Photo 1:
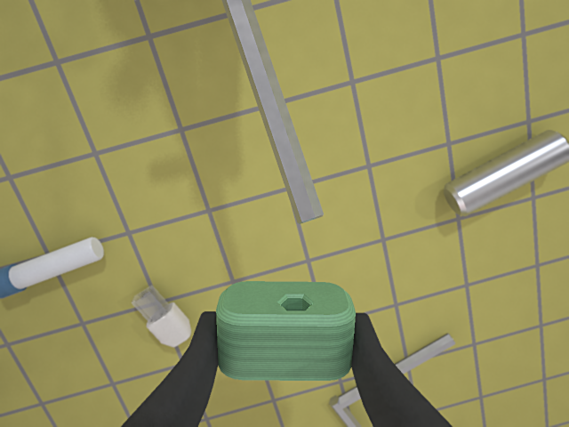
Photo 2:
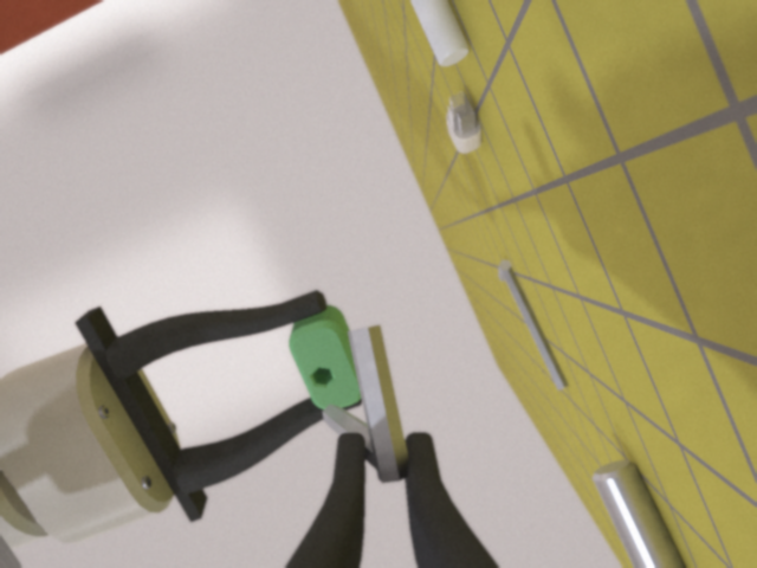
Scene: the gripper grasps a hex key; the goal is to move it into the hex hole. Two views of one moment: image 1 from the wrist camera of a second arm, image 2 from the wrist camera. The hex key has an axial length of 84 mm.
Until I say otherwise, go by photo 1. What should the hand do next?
Swing the hex key's tail end 21° to the right and 19° toward the viewer, pivoting on its tip. Roll it 11° anticlockwise, as seen from its tail end. Move the hex key 3.4 mm to the left and 3.7 mm toward the viewer. Then guide it straight in.

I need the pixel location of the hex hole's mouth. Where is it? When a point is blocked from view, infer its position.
[295, 302]

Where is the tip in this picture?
[311, 220]

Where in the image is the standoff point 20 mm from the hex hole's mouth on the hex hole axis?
[297, 234]

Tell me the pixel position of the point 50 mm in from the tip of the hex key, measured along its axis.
[251, 45]

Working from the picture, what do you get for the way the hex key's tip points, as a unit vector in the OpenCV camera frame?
[0.32, 0.95, -0.04]

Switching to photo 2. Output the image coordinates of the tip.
[332, 414]

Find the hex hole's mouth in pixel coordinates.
[322, 377]

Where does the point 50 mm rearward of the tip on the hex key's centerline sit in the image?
[361, 436]

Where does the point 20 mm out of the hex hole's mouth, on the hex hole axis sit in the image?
[319, 404]

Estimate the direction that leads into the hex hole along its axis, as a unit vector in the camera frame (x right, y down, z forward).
[-0.04, -0.31, 0.95]

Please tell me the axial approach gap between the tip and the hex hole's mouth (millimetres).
22.7 mm

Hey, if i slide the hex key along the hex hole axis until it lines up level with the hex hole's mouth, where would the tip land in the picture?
[334, 382]

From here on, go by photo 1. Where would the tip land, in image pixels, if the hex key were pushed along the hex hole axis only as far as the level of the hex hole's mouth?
[308, 295]
